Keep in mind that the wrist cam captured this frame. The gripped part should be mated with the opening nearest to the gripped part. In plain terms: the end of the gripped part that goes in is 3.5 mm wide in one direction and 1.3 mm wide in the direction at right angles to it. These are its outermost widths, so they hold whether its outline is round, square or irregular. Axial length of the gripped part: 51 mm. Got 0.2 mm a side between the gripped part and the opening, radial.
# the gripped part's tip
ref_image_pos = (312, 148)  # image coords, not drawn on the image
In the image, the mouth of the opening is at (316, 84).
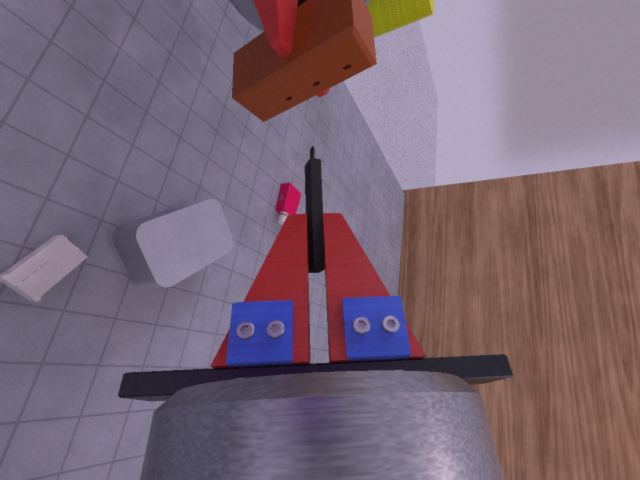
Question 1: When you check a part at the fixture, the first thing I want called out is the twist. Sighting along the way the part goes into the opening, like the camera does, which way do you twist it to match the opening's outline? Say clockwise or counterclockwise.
clockwise
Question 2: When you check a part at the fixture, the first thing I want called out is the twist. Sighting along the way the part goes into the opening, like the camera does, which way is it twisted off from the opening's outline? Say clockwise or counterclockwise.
counterclockwise
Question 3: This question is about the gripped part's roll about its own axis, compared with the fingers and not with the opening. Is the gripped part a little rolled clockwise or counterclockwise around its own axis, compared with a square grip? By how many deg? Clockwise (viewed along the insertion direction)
Can't tell exactly from this view: somewhere between 53 deg clockwise and 16 deg clockwise. A closer look or another angle would help.
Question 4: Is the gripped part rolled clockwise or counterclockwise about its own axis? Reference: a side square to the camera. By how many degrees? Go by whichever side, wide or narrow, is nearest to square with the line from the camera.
Can't tell exactly from this view: somewhere between 44 deg clockwise and 7 deg clockwise. I'd look again from closer, or from another side.
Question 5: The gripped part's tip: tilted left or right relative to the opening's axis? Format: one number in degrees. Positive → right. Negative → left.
0
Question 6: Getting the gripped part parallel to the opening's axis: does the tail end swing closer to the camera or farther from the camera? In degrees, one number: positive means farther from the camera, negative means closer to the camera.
+2
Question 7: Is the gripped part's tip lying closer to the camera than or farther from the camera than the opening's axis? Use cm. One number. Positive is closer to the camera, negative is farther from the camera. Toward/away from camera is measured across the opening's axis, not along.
-0.2
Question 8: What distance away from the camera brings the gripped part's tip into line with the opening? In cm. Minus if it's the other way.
-0.2
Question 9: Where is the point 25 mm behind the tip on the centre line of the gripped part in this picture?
(313, 204)
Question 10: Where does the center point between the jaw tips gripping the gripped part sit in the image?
(314, 216)
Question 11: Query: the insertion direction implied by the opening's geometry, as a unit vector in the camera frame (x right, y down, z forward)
[-0.05, -0.96, 0.26]
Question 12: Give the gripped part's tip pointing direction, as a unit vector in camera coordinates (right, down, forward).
[-0.04, -0.95, 0.30]
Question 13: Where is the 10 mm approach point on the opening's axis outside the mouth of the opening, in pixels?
(316, 104)
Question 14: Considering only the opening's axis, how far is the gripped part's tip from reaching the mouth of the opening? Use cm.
2.9 cm
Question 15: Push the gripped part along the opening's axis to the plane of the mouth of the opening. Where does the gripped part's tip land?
(309, 88)
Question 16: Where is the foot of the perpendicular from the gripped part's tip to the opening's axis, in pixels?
(318, 144)
